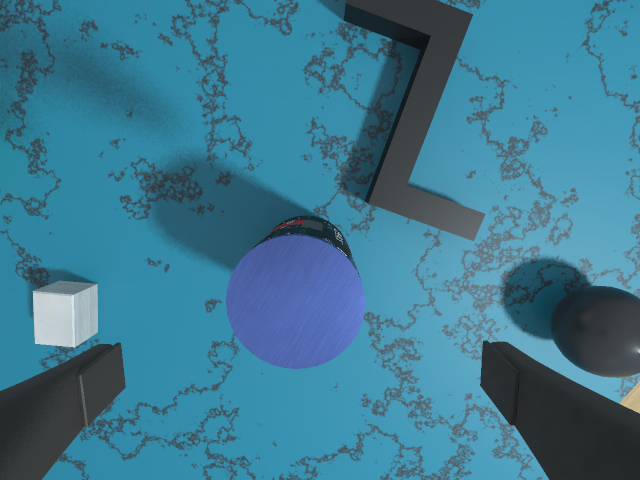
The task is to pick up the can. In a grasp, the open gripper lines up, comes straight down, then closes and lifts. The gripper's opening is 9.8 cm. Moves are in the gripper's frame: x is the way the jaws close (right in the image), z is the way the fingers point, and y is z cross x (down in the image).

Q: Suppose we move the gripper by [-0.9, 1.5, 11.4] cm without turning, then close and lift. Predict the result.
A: It's held firmly, and lifts cleanly.

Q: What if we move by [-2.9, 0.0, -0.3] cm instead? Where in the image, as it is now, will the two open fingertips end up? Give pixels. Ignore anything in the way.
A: [13, 370] and [376, 368]
